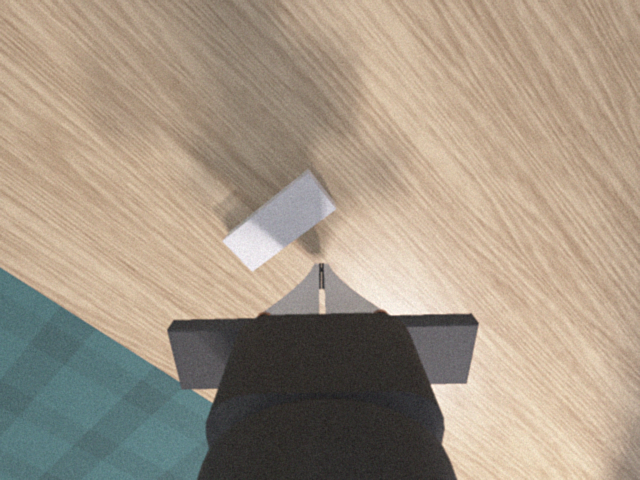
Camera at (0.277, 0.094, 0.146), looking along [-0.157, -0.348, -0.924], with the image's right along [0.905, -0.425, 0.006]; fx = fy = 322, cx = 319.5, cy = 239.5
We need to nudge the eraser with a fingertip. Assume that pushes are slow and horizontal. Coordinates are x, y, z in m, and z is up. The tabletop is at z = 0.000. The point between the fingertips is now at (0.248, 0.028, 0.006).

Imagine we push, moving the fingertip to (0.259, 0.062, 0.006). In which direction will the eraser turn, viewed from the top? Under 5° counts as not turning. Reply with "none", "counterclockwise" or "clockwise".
counterclockwise

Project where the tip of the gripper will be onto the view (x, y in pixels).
(310, 195)

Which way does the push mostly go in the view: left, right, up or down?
up

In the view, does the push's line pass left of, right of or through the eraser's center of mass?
Right of it
